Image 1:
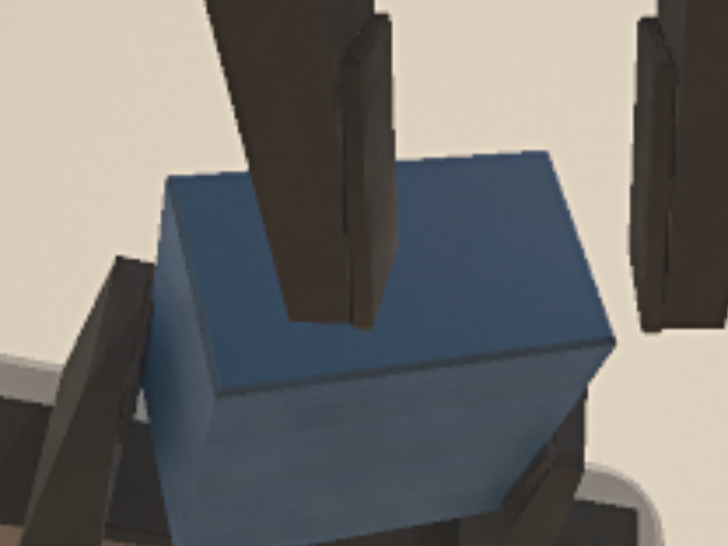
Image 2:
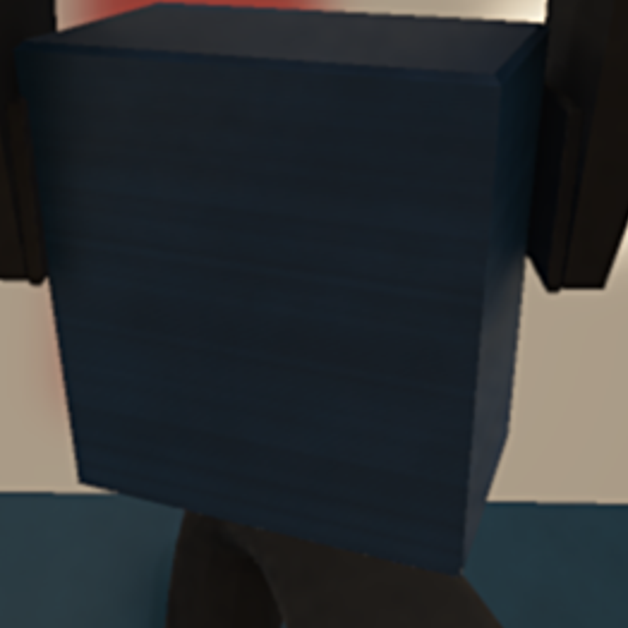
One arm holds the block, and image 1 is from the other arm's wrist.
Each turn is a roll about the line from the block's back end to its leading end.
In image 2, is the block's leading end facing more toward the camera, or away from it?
Away

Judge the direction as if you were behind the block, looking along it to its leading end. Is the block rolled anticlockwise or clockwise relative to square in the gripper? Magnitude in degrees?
20° clockwise

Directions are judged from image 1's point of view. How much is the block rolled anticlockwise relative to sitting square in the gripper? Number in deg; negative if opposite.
20
